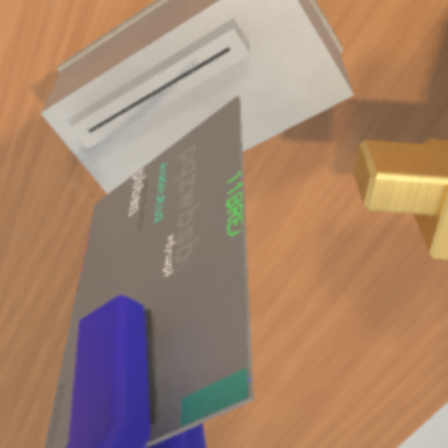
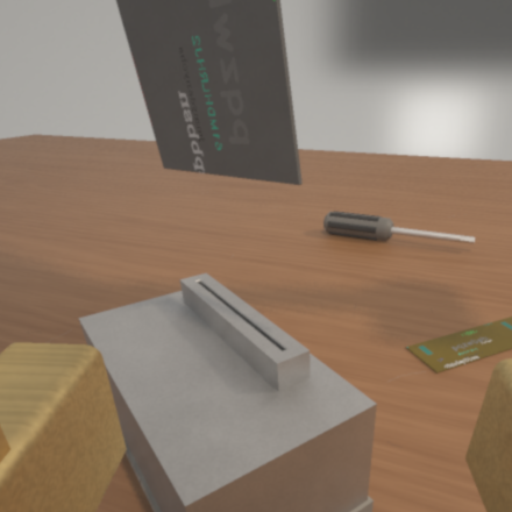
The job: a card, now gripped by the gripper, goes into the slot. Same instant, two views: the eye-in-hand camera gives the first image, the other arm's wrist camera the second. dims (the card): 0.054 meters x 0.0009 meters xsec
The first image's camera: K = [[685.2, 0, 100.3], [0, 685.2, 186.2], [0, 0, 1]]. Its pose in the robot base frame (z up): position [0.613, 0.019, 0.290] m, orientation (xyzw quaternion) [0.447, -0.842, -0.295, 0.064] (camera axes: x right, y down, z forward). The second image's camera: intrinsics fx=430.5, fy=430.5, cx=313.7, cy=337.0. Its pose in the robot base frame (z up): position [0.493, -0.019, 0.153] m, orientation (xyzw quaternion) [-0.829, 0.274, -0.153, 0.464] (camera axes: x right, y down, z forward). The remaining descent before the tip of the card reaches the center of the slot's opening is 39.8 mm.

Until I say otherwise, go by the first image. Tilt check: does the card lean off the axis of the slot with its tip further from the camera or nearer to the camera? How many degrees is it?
Nearer, 6°

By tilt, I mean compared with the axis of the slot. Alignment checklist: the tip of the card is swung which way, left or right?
left

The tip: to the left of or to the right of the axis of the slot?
Right

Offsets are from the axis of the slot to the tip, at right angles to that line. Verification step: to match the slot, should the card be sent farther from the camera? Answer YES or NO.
YES

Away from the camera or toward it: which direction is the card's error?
Toward the camera.

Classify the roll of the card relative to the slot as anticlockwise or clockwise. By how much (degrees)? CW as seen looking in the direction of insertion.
Anticlockwise, 10°

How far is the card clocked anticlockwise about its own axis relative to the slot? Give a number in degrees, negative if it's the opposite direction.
+10

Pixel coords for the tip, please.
x=161, y=154

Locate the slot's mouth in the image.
x=155, y=93

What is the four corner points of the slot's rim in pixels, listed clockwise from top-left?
x=89, y=129, x=225, y=49, x=227, y=52, x=92, y=132

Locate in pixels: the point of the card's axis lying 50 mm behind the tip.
x=147, y=295

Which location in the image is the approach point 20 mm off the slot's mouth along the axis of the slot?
x=149, y=122

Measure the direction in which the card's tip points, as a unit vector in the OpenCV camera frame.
[0.13, -0.64, 0.76]

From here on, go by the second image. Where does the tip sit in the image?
x=222, y=175

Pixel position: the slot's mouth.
x=235, y=310

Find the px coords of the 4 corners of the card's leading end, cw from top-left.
x=166, y=169, x=169, y=168, x=297, y=184, x=294, y=185

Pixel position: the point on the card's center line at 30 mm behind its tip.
x=189, y=24

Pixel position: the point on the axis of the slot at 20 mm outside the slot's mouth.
x=228, y=246

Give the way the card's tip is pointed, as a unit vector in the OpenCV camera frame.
[0.11, 0.83, 0.54]

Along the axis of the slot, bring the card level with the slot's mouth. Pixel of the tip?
x=237, y=318

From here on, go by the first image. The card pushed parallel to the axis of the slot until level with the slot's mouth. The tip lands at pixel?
x=172, y=89
